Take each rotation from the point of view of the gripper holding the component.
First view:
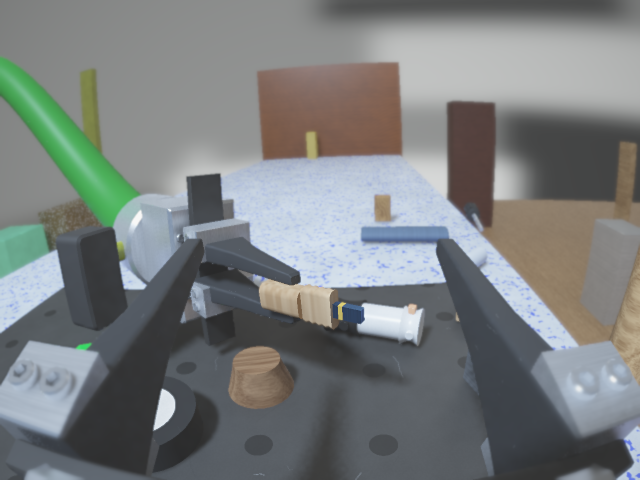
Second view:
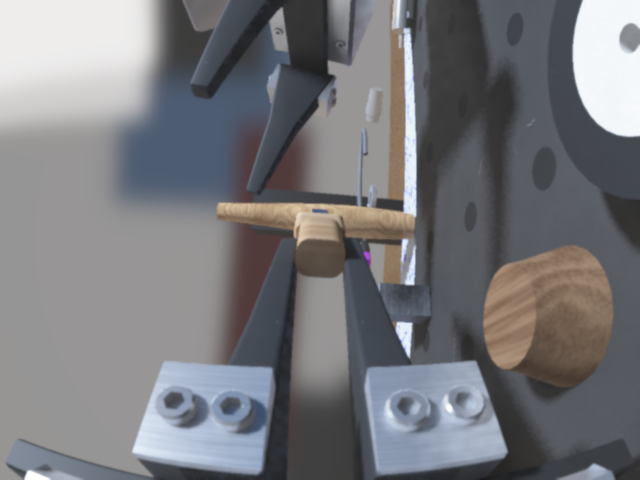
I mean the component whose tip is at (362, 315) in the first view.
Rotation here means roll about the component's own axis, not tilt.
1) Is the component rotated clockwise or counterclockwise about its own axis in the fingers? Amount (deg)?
5° clockwise
